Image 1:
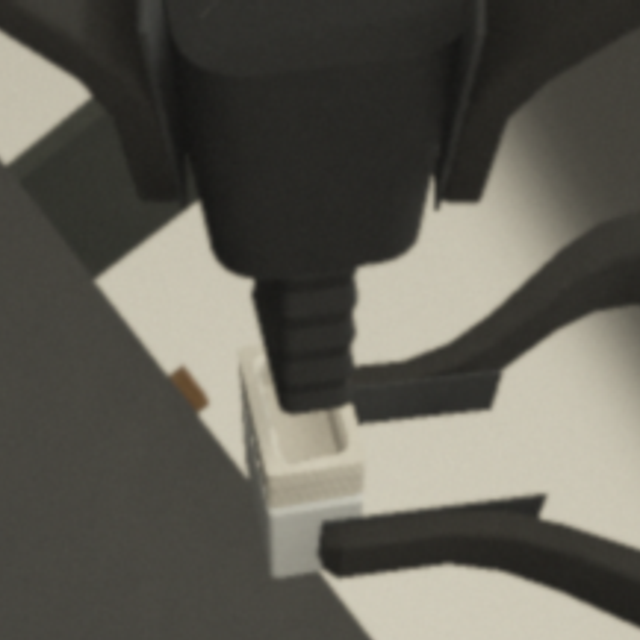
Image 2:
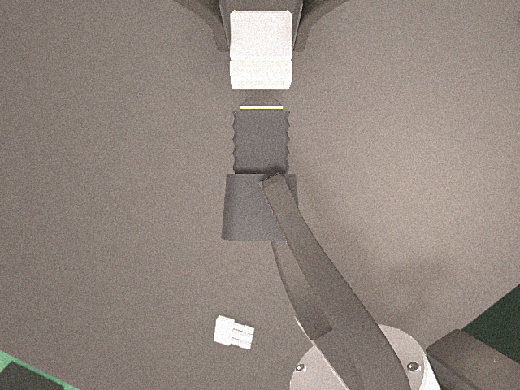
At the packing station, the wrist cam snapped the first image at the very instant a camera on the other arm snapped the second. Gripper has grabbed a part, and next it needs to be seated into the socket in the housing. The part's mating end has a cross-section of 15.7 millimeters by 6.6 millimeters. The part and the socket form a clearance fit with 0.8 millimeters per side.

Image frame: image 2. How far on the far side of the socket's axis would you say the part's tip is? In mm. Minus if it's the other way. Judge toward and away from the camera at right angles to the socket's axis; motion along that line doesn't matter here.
0.0
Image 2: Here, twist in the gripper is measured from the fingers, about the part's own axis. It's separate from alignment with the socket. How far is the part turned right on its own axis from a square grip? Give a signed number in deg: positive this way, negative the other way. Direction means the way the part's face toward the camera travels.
-12
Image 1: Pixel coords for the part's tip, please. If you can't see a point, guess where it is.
(300, 376)
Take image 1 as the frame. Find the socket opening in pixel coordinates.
(300, 402)
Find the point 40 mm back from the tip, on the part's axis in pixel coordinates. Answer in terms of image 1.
(300, 87)
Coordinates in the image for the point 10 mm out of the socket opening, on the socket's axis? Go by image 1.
(300, 347)
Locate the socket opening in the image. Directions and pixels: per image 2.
(261, 84)
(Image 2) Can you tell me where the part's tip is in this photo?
(261, 98)
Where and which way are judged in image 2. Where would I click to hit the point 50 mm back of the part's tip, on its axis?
(261, 228)
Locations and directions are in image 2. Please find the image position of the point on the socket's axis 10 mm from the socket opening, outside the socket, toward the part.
(261, 111)
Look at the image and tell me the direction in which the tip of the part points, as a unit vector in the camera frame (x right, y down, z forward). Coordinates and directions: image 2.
[0.00, -1.00, -0.07]
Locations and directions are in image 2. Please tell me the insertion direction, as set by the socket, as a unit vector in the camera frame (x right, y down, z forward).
[0.00, -1.00, -0.07]
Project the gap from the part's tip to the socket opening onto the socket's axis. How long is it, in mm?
4.9 mm
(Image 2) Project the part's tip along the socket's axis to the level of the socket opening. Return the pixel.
(261, 84)
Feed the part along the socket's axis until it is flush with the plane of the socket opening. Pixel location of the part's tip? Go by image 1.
(300, 403)
